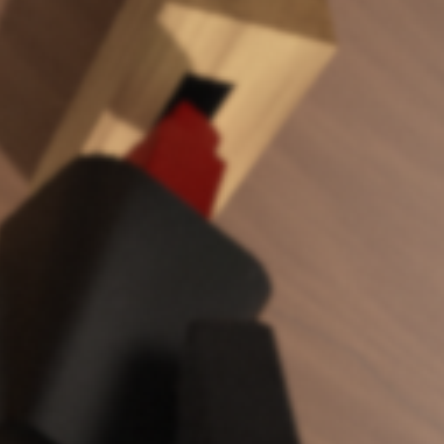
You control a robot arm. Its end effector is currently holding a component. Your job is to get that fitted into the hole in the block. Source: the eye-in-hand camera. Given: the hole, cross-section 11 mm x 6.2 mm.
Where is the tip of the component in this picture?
(179, 131)

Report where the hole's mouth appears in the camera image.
(192, 107)

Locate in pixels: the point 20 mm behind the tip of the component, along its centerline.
(127, 259)

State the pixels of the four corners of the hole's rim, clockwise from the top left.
(185, 70), (237, 83), (198, 142), (149, 130)

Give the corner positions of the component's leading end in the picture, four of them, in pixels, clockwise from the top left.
(143, 136), (184, 101), (216, 126), (174, 159)

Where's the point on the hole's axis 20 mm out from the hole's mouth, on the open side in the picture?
(207, 261)

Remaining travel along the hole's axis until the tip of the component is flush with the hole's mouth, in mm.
1.2 mm

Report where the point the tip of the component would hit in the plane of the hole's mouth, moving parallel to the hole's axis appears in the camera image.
(178, 123)

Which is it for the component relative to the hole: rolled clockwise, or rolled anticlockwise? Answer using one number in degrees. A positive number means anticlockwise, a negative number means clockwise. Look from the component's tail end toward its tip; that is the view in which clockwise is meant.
-13

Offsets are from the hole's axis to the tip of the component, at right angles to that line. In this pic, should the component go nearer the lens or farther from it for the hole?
Nearer

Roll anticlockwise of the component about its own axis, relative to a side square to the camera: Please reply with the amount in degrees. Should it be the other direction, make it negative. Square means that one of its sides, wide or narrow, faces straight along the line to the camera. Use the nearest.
-20

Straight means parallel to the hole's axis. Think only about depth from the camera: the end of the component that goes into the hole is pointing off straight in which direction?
Away from the camera

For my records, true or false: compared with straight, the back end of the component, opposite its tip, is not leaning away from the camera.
True
